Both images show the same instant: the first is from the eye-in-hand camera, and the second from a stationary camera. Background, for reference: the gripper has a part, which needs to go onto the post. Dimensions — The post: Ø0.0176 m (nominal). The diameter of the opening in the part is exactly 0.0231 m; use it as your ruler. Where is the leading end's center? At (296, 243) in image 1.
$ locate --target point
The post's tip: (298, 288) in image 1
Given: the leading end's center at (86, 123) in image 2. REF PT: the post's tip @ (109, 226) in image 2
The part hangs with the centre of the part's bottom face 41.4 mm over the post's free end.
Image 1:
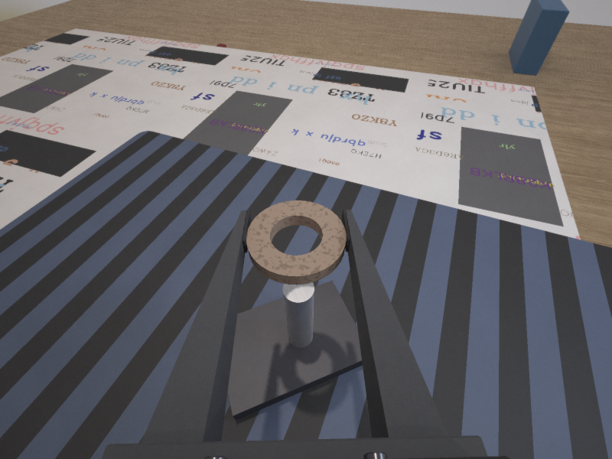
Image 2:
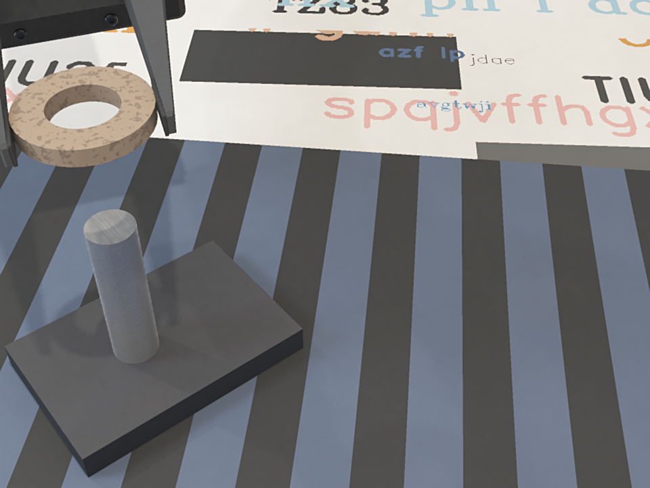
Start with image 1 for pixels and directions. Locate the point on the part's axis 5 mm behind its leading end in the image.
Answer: (296, 236)
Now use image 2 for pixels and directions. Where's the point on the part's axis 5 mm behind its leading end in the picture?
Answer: (83, 109)
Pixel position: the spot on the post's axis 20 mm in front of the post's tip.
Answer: (99, 180)
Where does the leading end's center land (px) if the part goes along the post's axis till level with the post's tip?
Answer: (108, 222)
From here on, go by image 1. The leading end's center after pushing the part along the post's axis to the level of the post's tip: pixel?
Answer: (298, 291)
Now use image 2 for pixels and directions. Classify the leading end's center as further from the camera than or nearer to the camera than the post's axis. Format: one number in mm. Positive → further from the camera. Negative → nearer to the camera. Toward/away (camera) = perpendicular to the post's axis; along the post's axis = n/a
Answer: 2.0
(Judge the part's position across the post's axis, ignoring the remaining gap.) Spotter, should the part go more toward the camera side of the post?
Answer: Yes
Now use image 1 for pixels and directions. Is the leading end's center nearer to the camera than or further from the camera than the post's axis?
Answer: nearer
